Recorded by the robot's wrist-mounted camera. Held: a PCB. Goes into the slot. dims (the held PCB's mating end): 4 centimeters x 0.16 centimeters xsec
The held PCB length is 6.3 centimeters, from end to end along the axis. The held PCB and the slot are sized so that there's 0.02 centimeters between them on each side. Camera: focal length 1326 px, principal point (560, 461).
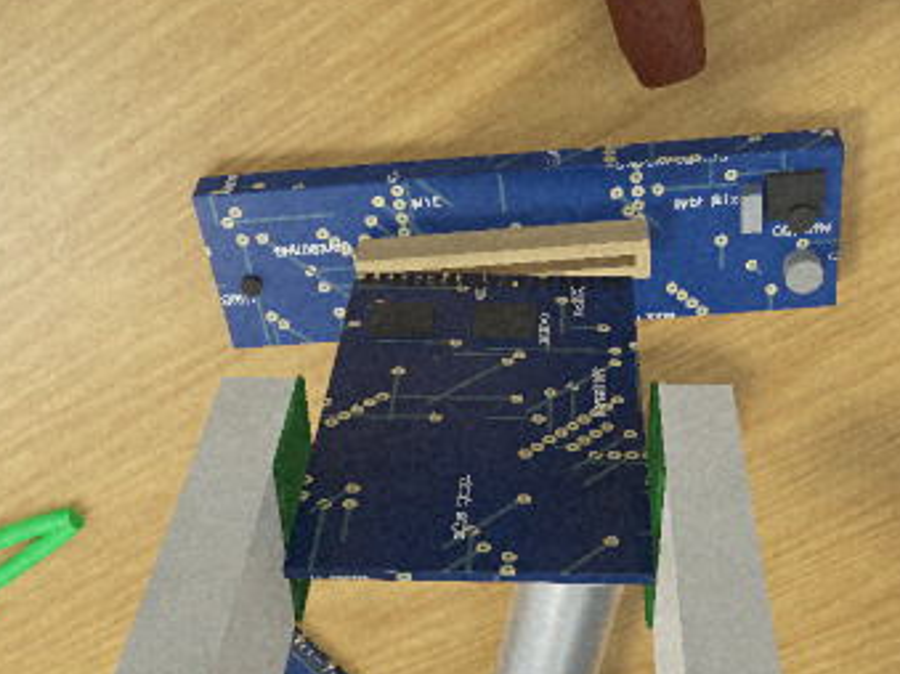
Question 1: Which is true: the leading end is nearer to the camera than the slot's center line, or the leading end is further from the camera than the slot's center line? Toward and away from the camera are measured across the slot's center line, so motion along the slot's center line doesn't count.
nearer

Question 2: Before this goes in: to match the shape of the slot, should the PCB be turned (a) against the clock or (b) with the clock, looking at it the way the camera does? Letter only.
a

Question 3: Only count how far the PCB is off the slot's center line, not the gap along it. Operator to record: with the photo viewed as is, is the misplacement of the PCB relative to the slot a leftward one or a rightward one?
Leftward

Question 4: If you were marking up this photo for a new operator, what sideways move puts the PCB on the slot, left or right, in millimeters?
Right, 1.2 mm
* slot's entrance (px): (503, 269)
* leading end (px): (494, 278)
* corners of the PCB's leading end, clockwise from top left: (357, 270), (631, 275), (631, 285), (358, 280)
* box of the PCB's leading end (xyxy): [357, 270, 631, 285]
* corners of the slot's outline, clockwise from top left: (370, 273), (635, 254), (636, 266), (373, 285)
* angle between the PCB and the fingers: 0 degrees
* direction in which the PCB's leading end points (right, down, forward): [0.00, -0.62, 0.79]
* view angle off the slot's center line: 30 degrees

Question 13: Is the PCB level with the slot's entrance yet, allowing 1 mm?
no
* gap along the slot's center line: 9.3 mm
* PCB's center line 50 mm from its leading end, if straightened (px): (480, 498)
